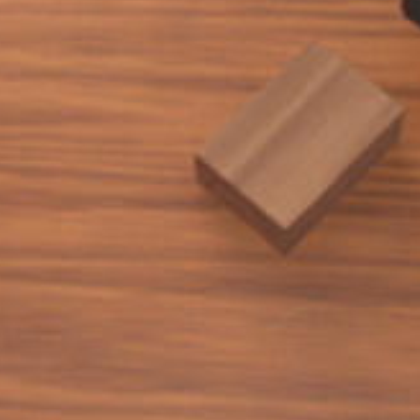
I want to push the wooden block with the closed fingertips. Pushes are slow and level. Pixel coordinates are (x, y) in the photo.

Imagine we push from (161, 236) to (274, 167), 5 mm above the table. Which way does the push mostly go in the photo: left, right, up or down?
right

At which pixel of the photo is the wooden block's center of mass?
(300, 145)

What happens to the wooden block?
It slides along with almost no turn.
